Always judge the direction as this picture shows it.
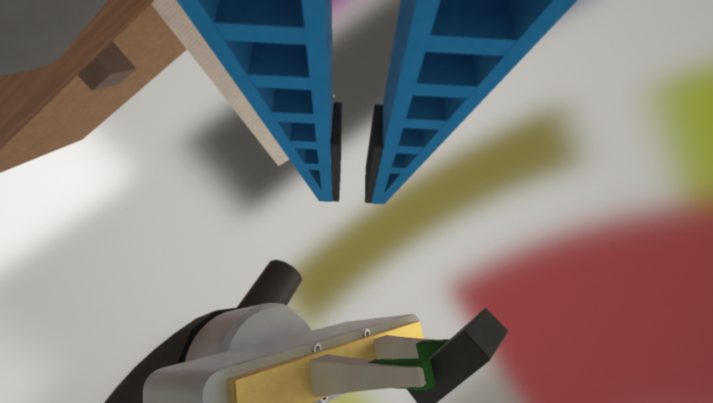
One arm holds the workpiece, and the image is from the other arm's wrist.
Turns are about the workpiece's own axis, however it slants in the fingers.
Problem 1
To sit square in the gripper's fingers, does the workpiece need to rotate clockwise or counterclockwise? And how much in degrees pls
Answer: clockwise, 10°
